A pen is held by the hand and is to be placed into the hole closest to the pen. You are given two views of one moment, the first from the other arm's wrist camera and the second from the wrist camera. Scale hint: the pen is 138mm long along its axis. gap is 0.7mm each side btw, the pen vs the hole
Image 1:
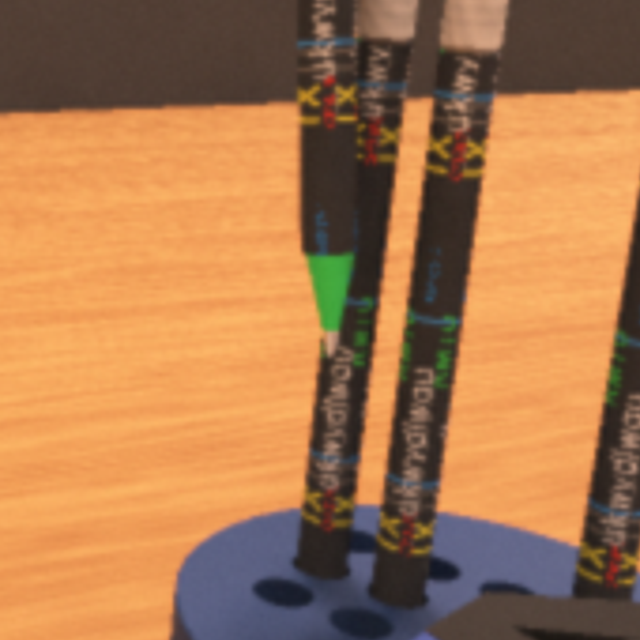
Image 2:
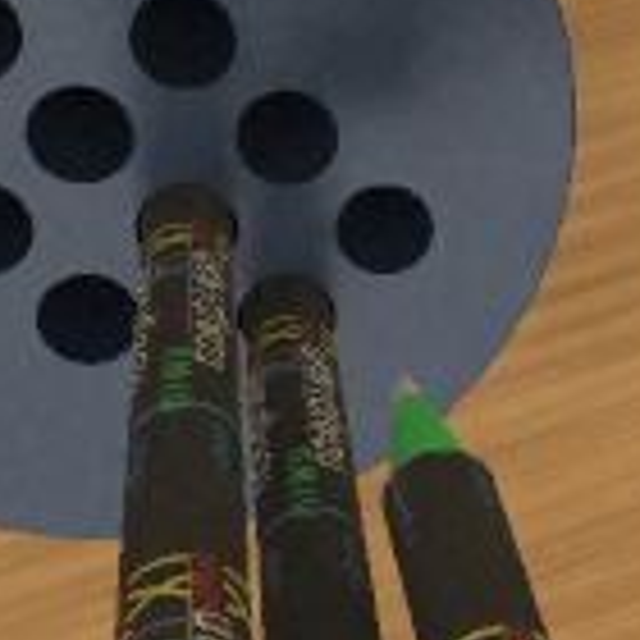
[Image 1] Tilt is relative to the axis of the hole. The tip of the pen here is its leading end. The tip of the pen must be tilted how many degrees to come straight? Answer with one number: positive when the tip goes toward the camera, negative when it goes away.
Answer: -6°

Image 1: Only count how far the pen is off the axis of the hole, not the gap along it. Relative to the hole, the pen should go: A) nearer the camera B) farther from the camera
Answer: B

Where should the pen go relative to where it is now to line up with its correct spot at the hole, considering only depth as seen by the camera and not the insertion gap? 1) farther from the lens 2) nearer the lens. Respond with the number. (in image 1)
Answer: 1

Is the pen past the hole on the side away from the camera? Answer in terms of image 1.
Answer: No

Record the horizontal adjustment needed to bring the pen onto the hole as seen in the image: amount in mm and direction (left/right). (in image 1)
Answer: 3 mm left

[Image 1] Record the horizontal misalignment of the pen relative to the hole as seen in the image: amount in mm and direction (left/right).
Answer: 3 mm right

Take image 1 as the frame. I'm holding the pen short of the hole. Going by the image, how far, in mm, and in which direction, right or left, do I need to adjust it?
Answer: 3 mm, left

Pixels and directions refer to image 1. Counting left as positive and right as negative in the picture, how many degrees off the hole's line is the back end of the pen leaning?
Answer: 7°

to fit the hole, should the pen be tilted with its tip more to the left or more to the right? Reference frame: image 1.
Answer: left
